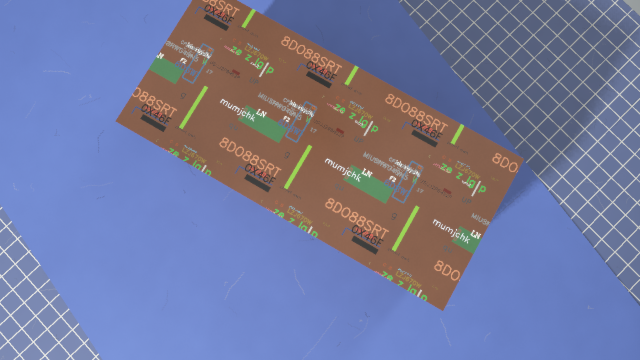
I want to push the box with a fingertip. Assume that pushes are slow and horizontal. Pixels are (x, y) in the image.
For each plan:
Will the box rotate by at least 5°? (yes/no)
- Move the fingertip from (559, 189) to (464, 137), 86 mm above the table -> yes
